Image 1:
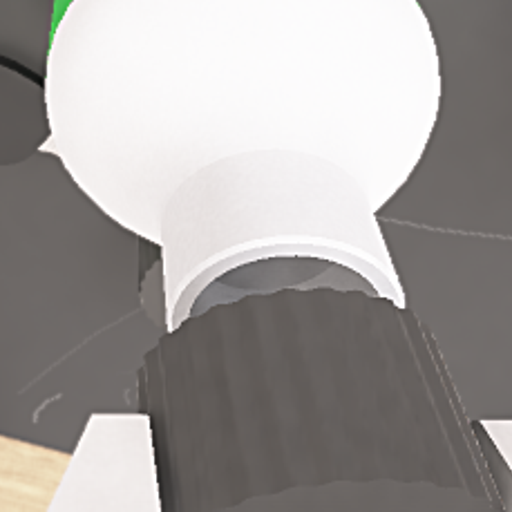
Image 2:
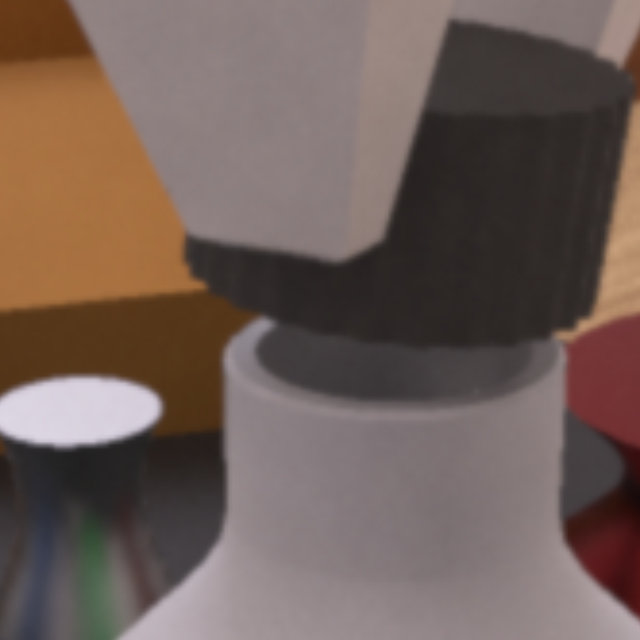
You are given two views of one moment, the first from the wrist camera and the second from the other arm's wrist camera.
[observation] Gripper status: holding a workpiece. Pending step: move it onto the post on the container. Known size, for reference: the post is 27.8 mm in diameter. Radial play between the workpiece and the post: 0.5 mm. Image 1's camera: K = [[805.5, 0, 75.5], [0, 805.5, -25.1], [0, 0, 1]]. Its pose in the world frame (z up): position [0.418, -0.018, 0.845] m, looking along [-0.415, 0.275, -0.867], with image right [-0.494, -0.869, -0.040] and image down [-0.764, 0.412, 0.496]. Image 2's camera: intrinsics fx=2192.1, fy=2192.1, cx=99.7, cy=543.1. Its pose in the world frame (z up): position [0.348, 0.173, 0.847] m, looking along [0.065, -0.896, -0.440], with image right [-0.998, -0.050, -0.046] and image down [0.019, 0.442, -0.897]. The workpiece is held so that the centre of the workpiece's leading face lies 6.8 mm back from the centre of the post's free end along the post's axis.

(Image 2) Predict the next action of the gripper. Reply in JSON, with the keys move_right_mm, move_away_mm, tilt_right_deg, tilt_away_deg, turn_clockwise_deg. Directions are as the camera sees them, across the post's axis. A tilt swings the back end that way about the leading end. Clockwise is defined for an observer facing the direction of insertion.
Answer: {"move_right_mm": 0.5, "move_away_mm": 1.2, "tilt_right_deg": -7, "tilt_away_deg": -1, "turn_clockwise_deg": 0}
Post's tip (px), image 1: (284, 322)
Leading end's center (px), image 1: (284, 375)
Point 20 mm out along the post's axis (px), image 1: (323, 503)
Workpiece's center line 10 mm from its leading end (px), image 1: (308, 473)
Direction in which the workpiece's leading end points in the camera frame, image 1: [-0.03, -0.58, 0.82]
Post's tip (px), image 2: (393, 348)
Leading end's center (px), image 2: (388, 274)
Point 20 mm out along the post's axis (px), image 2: (397, 108)
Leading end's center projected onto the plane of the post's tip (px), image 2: (387, 353)
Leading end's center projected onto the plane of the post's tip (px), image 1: (273, 322)
